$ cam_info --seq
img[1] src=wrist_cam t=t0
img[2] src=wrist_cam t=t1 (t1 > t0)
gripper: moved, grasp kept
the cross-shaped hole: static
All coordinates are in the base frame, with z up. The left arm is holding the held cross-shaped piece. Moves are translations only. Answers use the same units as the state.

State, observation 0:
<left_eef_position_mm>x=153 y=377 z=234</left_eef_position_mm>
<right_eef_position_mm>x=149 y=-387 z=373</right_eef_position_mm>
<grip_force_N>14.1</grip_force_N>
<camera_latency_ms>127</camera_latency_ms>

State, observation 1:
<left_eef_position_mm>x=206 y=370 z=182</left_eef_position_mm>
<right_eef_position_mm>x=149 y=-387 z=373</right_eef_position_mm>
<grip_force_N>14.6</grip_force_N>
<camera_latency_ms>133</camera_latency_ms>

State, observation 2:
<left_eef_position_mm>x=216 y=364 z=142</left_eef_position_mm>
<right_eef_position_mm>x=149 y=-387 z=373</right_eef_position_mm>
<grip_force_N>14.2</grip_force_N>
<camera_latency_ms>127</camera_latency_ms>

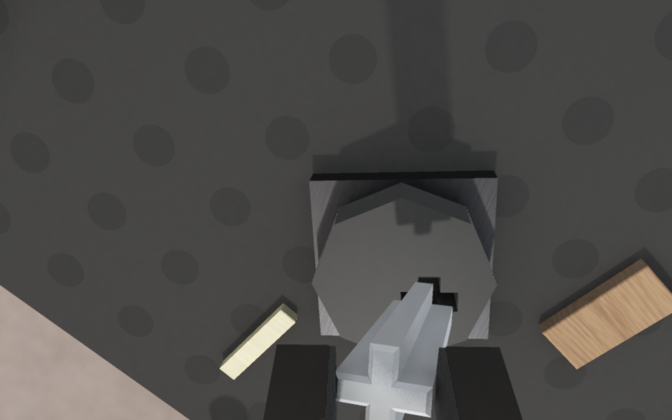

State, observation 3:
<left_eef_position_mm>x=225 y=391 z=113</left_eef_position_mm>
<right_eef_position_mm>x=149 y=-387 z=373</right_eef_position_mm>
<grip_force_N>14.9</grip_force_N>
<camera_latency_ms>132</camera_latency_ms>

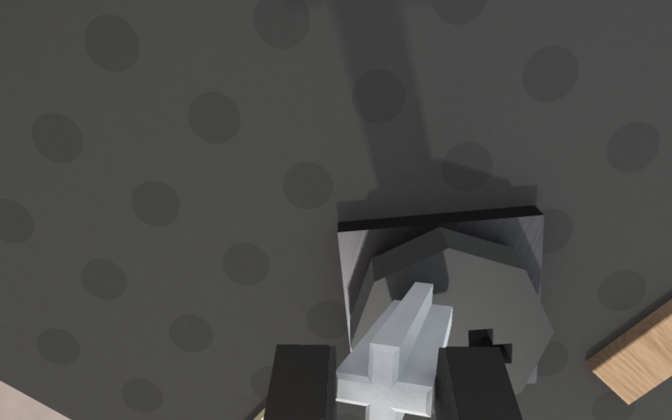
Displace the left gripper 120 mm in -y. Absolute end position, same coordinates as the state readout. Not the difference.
x=225 y=271 z=113
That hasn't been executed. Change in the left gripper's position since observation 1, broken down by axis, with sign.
x=19 y=21 z=-69
